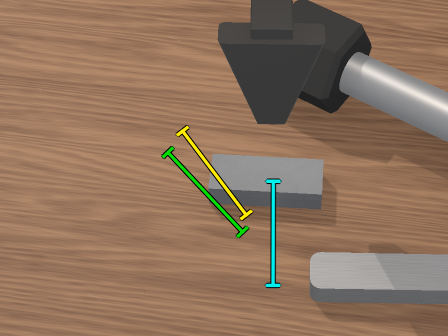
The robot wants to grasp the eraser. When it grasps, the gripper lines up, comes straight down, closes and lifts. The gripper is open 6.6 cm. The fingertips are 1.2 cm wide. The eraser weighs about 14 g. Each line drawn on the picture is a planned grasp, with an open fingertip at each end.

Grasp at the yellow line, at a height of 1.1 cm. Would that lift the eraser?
No.
